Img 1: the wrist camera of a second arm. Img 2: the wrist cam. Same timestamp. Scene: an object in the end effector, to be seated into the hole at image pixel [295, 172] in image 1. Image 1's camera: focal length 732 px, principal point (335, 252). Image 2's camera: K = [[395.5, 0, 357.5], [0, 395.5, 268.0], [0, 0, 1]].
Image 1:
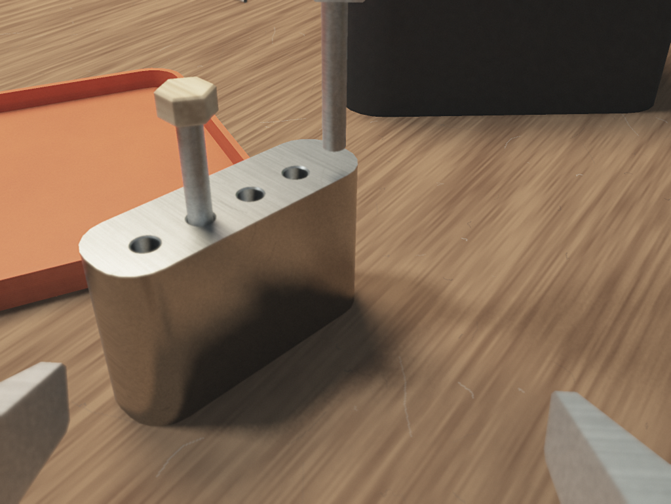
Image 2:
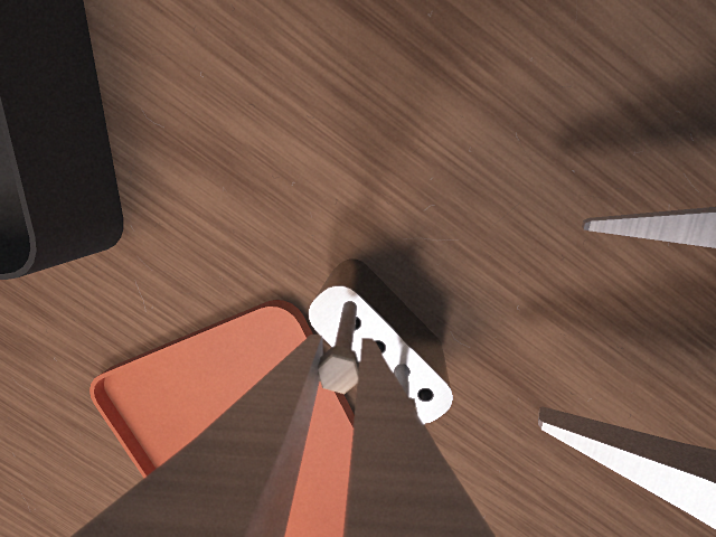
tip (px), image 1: (334, 145)
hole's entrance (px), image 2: (353, 323)
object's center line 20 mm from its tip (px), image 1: (334, 68)
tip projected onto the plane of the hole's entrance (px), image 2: (352, 301)
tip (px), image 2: (350, 307)

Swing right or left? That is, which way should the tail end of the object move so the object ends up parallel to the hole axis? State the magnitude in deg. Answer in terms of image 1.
0°
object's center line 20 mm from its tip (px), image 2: (346, 329)

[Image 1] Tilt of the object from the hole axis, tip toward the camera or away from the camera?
away
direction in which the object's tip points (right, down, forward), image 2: [0.05, -0.27, 0.96]
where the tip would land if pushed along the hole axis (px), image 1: (333, 171)
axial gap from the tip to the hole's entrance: 7 mm

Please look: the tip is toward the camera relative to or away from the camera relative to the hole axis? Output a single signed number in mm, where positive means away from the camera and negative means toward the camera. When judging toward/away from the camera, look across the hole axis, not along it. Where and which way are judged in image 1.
0
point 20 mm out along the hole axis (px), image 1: (293, 96)
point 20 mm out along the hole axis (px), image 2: (346, 345)

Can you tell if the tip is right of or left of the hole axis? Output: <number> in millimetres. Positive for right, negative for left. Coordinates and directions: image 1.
9

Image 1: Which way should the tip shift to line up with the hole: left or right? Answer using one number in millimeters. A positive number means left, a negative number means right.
9
